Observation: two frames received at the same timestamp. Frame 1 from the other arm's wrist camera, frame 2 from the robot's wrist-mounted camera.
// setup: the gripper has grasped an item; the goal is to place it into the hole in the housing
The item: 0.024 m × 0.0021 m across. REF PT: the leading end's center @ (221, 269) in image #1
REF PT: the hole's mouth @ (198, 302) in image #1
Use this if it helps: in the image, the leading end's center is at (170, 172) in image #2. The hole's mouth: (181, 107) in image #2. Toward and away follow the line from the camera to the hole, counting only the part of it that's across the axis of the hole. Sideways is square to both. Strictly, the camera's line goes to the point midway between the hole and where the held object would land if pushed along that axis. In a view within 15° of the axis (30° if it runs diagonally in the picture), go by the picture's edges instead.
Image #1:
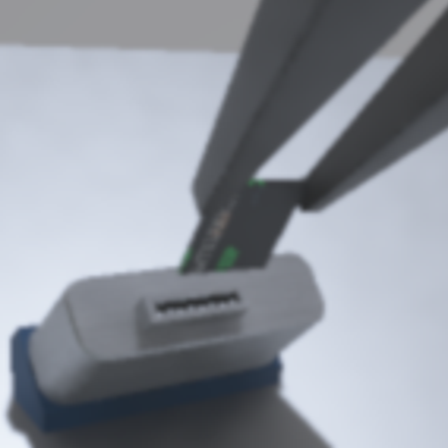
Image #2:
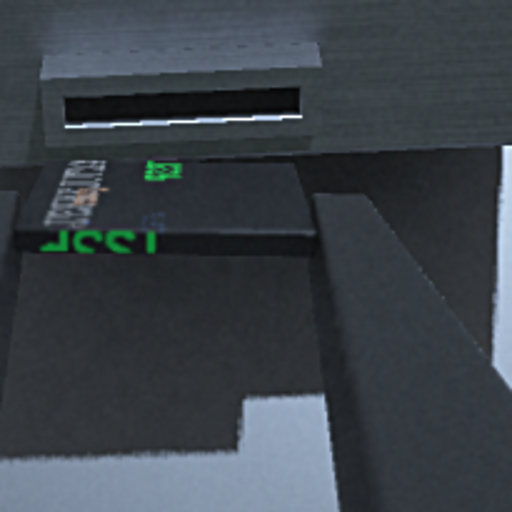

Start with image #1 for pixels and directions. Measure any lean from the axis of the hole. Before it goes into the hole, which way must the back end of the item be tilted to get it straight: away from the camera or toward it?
The back end must be tilted 8° toward the camera.

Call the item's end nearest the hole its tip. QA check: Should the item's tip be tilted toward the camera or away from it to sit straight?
The tip should be tilted 8° away from the camera.

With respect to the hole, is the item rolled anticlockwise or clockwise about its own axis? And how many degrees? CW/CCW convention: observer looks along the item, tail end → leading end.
3° clockwise

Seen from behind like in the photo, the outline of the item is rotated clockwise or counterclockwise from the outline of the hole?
clockwise

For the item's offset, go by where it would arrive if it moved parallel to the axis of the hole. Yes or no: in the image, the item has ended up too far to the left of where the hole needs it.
Yes

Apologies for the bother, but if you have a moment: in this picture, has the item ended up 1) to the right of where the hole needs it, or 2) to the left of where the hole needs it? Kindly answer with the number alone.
2
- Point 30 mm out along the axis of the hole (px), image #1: (246, 252)
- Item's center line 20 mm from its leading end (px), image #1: (247, 216)
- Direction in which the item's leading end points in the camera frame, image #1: [-0.42, 0.60, 0.68]
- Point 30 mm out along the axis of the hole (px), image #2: (183, 235)
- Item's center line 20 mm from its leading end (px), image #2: (166, 212)
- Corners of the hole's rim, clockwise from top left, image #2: (63, 98), (299, 87), (300, 115), (65, 126)
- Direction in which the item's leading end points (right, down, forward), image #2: [0.04, -0.22, 0.97]
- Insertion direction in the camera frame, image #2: [0.02, -0.47, 0.88]
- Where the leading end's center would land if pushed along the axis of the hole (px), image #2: (170, 98)
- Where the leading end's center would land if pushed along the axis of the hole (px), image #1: (193, 299)

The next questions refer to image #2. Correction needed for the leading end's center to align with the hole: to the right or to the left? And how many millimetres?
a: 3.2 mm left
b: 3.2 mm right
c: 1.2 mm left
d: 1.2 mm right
d

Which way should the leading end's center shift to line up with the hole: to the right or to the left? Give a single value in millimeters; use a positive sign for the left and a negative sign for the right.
-1.2

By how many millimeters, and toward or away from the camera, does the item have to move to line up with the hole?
1.0 mm away from the camera.

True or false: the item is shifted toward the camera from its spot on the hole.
True
